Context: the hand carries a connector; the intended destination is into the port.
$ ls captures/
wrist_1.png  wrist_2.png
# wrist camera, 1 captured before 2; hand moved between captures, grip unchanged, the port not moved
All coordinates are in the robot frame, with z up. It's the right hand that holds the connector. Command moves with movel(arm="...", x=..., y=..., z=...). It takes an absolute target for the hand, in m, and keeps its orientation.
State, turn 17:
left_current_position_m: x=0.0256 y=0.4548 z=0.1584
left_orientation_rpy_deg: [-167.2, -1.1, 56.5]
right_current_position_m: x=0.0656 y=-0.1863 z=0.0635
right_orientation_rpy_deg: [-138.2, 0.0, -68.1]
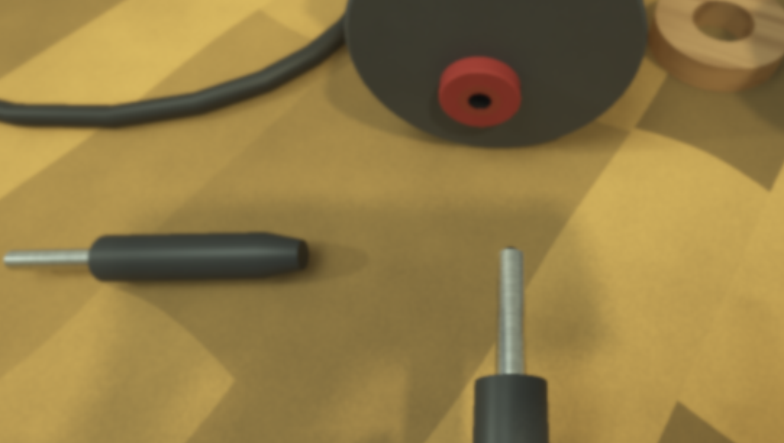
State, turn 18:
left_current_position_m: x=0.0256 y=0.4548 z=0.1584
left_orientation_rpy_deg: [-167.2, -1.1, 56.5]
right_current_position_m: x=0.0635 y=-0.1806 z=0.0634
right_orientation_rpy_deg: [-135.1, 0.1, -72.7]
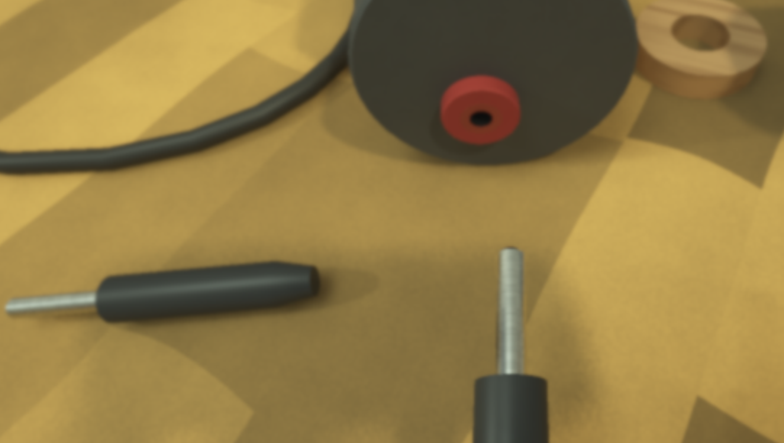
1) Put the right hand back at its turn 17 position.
movel(arm="right", x=0.0656, y=-0.1863, z=0.0635)

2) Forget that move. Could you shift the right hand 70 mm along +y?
movel(arm="right", x=0.0635, y=-0.1106, z=0.0634)
